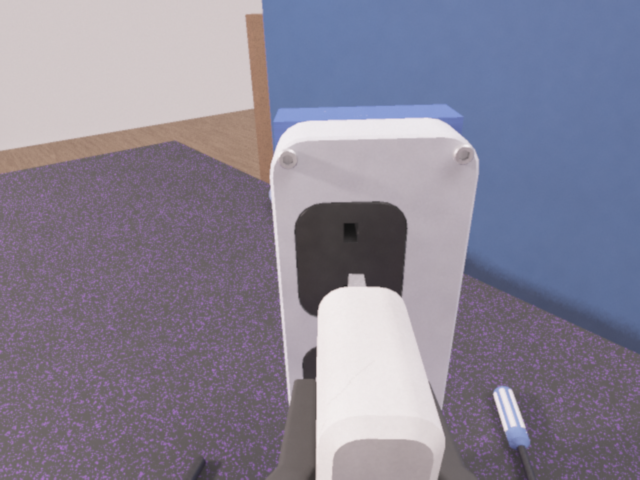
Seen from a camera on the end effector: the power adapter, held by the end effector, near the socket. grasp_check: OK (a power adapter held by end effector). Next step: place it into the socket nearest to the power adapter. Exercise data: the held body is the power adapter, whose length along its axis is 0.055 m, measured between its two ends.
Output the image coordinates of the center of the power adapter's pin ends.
(353, 315)
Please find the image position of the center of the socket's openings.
(350, 264)
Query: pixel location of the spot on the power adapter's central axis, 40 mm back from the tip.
(366, 436)
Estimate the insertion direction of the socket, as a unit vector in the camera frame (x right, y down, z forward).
[0.00, -0.47, 0.88]
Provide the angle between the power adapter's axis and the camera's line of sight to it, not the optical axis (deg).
38°
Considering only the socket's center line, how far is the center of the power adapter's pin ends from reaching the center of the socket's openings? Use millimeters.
15.7 mm
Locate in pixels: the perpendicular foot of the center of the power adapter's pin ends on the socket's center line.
(354, 293)
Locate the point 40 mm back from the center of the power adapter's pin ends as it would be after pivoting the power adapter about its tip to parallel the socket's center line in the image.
(367, 437)
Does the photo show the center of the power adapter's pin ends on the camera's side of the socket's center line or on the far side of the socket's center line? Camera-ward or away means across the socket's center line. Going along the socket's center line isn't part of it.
far side
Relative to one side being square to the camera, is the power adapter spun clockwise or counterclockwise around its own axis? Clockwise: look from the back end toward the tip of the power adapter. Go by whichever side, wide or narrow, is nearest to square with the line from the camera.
clockwise
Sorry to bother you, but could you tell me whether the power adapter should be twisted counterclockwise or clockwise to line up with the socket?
Counterclockwise
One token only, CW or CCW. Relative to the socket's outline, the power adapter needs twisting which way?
CCW
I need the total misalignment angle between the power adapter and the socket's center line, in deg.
0°
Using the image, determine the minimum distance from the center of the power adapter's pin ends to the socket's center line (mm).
7.5 mm
